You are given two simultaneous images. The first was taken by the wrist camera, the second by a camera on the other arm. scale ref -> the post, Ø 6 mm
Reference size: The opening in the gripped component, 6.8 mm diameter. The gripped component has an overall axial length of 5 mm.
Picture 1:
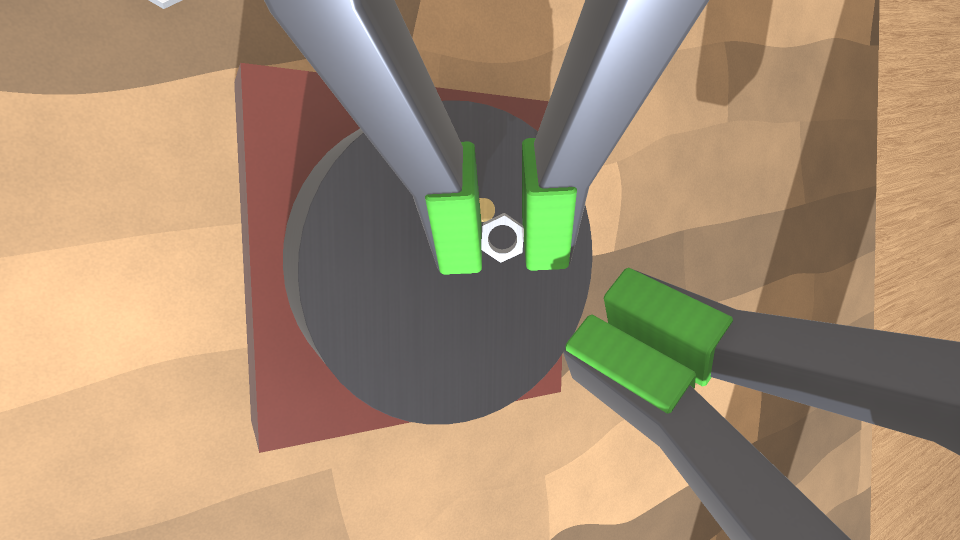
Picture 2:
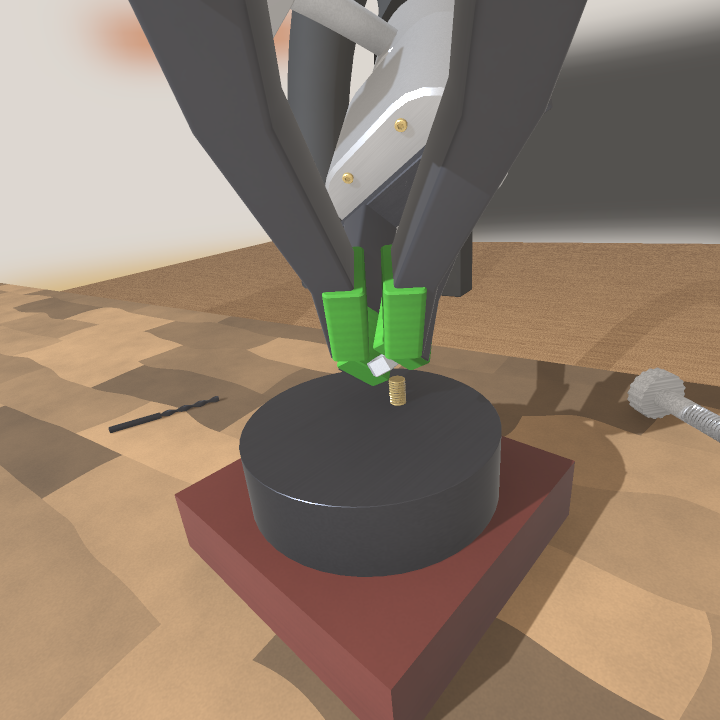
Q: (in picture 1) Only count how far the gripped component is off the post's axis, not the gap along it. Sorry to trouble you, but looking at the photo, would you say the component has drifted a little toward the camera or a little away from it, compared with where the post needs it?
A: away
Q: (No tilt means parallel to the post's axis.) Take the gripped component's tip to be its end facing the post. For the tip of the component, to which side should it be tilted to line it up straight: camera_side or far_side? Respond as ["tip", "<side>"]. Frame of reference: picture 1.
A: ["tip", "camera_side"]
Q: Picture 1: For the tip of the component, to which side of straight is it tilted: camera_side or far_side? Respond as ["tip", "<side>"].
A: ["tip", "far_side"]
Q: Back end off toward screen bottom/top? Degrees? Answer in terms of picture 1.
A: Toward screen bottom, 9°
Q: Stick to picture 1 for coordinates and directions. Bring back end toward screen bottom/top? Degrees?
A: Toward screen top, 9°
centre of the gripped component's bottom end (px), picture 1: [502, 235]
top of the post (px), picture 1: [485, 210]
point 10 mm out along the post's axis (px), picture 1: [506, 210]
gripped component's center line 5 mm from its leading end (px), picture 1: [502, 239]
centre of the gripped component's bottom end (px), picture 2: [387, 369]
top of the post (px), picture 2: [396, 378]
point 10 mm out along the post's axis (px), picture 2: [395, 352]
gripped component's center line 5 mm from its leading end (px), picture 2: [380, 356]
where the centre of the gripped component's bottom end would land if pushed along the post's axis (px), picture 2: [388, 386]
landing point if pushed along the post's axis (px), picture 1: [489, 234]
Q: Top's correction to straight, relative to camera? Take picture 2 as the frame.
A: 16° toward the camera.
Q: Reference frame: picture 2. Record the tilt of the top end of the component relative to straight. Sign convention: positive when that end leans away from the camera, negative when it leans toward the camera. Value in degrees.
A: 16°
